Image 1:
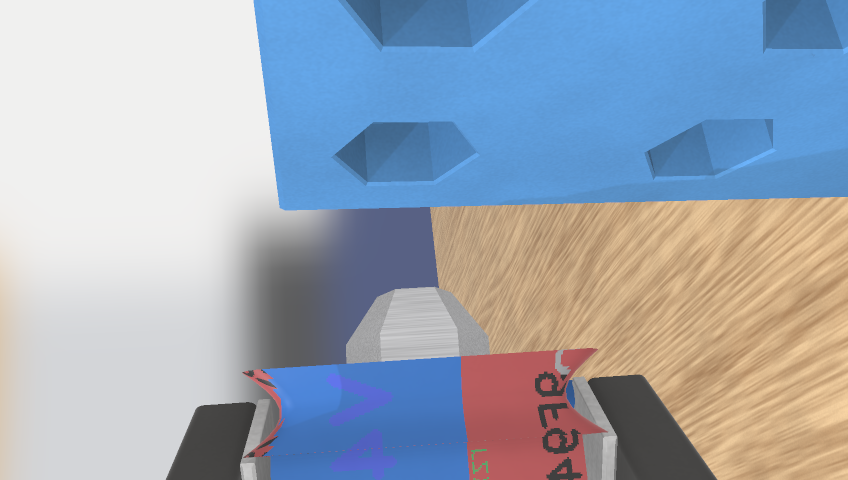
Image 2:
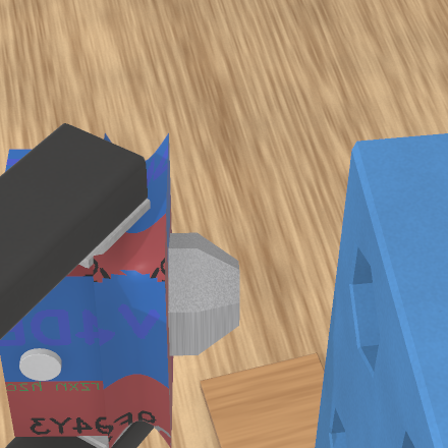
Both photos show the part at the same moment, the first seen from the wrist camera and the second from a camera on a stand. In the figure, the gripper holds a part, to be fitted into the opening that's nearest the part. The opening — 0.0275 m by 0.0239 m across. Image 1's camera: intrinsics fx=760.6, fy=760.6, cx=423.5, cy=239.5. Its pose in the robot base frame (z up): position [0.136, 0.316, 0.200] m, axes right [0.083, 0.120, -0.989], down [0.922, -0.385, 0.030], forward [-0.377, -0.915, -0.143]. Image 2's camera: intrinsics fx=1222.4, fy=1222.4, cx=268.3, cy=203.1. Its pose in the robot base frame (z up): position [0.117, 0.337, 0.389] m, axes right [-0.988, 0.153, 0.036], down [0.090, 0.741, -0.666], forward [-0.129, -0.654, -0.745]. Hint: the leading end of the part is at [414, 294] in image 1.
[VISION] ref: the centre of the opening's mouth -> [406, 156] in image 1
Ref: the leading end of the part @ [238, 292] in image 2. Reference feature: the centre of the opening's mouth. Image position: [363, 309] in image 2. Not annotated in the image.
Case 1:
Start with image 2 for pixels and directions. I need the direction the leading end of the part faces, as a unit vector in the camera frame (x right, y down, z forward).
[1.00, 0.00, 0.05]
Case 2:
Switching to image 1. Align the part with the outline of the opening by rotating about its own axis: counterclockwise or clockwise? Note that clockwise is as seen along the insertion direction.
Clockwise
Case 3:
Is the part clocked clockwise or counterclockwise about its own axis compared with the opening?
Counterclockwise
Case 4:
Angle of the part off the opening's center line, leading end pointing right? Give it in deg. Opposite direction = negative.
1
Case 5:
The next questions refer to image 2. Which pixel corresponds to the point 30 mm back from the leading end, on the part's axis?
[96, 294]
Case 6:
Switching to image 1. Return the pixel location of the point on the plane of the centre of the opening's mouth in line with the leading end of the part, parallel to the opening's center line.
[404, 175]
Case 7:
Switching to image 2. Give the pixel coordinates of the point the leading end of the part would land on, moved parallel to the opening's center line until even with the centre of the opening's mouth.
[356, 281]
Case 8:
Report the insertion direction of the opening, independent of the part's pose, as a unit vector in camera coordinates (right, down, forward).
[0.99, -0.09, 0.13]
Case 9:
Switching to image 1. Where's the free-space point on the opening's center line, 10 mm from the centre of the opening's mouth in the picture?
[410, 203]
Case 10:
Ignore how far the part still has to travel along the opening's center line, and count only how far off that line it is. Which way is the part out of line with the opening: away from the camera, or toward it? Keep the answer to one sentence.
It is out of line away from the camera.
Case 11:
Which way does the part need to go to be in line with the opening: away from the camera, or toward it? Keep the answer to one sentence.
It needs to go toward the camera.
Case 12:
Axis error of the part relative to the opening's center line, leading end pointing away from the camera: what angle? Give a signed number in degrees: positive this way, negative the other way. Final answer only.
-7
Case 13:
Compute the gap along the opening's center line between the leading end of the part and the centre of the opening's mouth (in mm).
25.5 mm
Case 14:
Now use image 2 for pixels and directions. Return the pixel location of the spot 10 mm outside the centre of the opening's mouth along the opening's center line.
[317, 314]
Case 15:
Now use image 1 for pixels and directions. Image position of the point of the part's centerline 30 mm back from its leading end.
[425, 459]
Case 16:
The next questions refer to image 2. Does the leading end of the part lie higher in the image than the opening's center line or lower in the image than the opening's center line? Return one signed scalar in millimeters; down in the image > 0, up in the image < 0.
-6.1
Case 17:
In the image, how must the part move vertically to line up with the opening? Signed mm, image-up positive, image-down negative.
-6.1 mm
